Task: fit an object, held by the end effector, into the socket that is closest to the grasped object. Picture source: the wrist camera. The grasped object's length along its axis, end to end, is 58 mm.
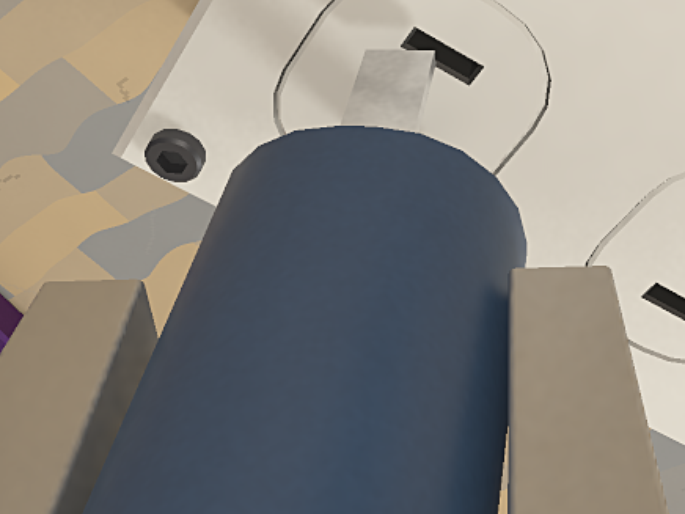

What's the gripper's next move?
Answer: Turn the object 35° clockwise, as seen from its rear end. Then slide it straight in.

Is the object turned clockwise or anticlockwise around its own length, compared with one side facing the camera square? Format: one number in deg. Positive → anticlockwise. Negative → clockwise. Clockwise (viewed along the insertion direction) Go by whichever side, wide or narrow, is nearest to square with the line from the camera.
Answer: 17
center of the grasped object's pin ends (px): [407, 110]
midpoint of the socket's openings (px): [408, 100]
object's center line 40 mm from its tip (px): [311, 469]
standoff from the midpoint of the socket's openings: 1.7 mm
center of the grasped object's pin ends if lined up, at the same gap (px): [405, 111]
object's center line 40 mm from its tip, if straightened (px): [303, 473]
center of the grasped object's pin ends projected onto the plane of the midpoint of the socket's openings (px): [410, 100]
